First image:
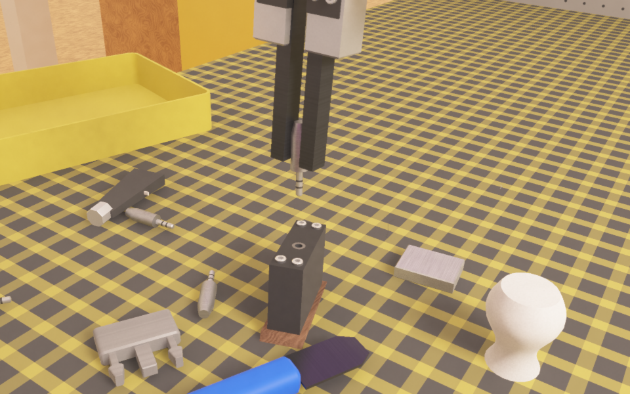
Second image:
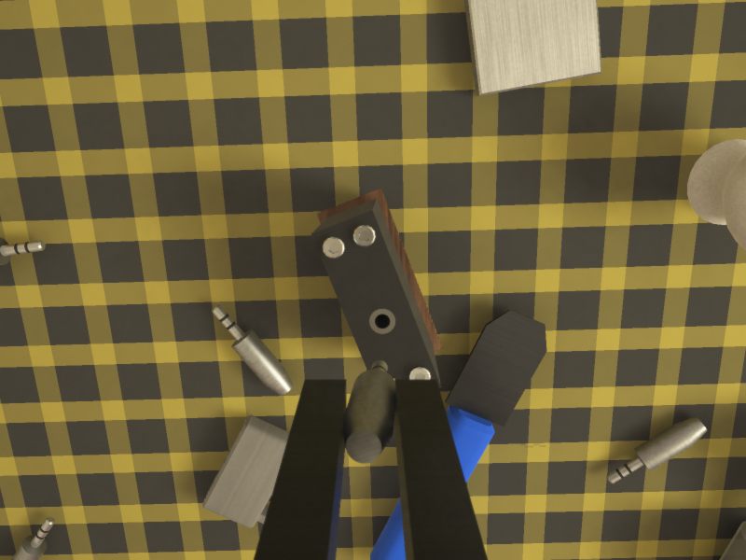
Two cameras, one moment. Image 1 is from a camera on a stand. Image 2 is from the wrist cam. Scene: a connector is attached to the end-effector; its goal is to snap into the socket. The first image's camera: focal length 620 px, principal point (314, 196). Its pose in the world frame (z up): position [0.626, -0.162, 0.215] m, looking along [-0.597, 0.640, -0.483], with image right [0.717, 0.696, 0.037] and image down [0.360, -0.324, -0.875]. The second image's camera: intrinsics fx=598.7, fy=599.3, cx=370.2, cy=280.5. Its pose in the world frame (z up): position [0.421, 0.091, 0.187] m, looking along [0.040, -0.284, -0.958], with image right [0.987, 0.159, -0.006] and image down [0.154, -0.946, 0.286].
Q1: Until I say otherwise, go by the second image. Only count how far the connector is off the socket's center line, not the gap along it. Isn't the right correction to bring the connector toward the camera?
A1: Yes

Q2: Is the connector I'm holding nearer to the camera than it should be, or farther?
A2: It's farther than it should be.

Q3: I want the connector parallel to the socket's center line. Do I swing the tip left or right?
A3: Left

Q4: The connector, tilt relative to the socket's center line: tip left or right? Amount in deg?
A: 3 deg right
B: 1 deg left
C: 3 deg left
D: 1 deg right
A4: A
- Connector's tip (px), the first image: (299, 195)
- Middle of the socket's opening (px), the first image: (298, 245)
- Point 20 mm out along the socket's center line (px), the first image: (300, 211)
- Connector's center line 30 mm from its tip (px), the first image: (299, 138)
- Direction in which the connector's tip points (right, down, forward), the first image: [-0.02, 0.93, 0.38]
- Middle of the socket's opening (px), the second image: (382, 321)
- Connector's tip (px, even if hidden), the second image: (379, 366)
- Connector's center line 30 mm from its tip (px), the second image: (368, 424)
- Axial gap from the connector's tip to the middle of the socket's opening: 30.0 mm
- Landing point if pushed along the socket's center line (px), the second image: (382, 328)
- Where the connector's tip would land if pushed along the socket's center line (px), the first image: (296, 247)
